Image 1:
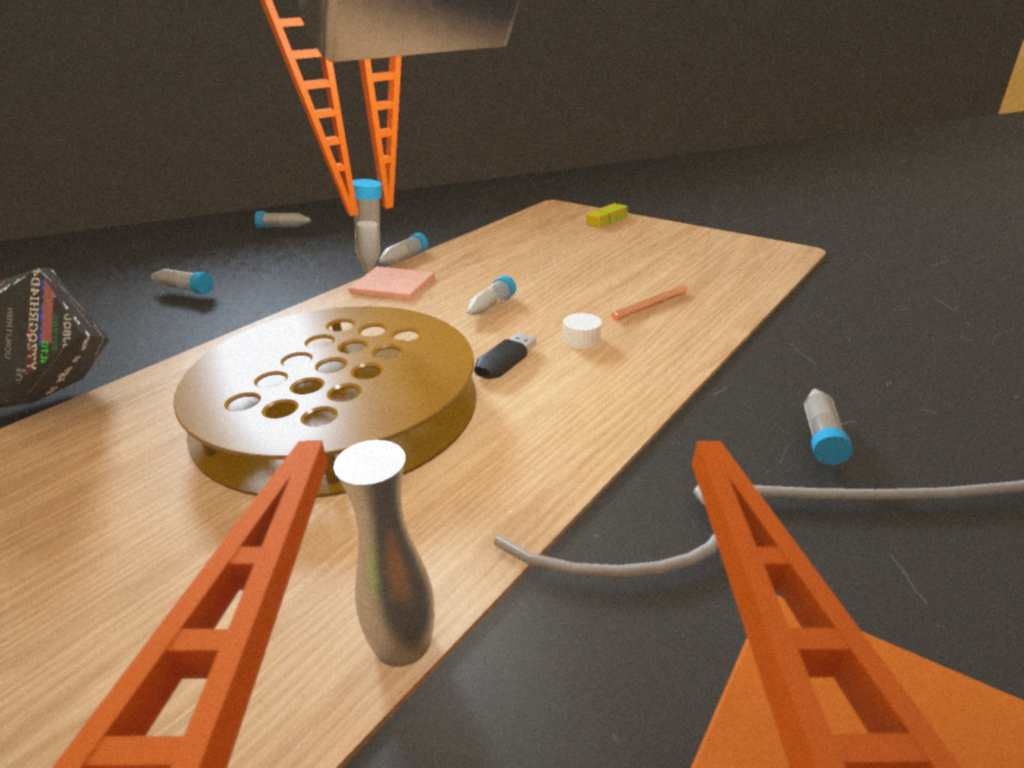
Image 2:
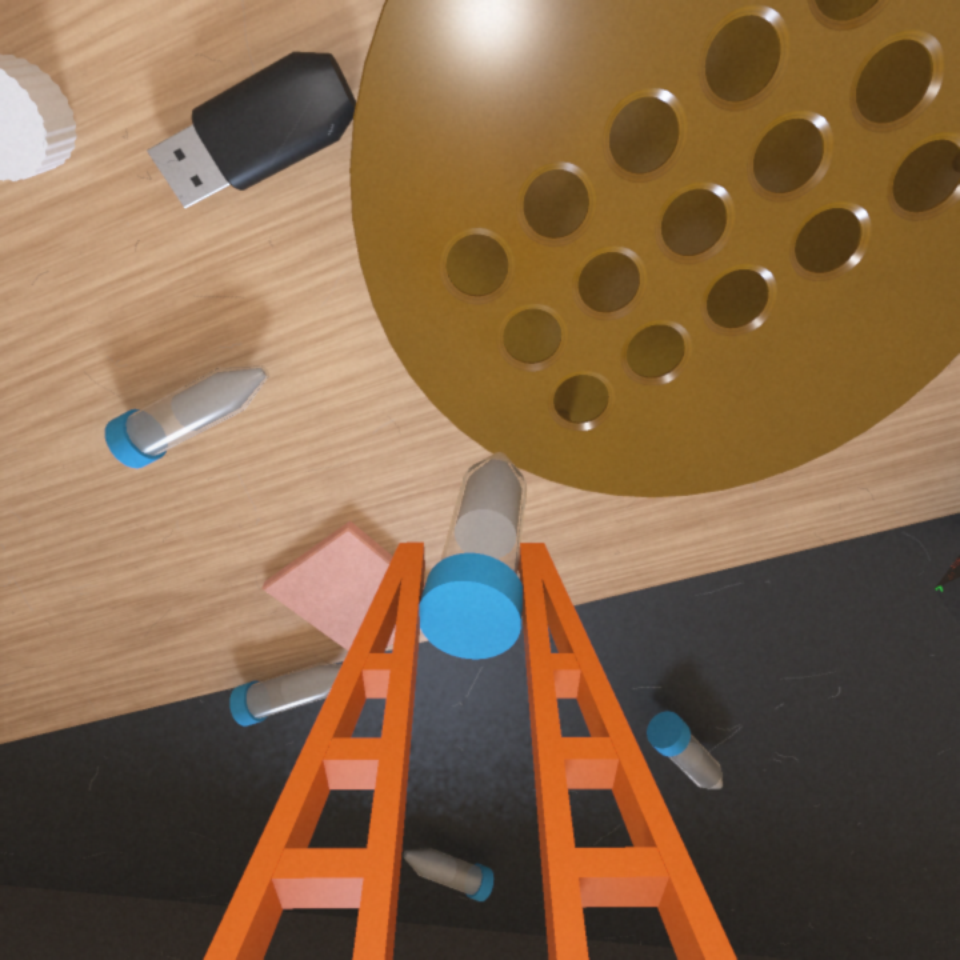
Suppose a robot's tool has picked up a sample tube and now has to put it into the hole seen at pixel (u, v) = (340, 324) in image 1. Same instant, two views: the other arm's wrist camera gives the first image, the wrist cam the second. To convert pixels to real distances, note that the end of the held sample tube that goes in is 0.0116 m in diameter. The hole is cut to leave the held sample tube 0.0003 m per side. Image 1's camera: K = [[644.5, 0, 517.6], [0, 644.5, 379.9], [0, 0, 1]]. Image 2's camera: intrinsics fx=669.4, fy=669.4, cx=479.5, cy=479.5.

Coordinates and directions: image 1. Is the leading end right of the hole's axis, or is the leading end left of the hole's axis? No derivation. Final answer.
right

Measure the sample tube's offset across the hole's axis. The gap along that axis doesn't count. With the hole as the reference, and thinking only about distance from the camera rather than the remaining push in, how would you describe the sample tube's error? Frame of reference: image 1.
Further from the camera than the target

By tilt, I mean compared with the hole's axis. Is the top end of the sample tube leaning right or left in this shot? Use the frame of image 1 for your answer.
Right.
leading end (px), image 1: (368, 271)
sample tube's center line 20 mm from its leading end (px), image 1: (367, 233)
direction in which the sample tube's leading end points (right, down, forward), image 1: [-0.10, 0.85, 0.51]
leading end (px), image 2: (499, 458)
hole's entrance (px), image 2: (581, 401)
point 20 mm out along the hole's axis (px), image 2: (593, 450)
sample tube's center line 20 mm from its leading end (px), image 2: (488, 519)
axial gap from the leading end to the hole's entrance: 24.7 mm
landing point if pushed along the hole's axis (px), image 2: (498, 396)
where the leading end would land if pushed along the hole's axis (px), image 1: (375, 316)
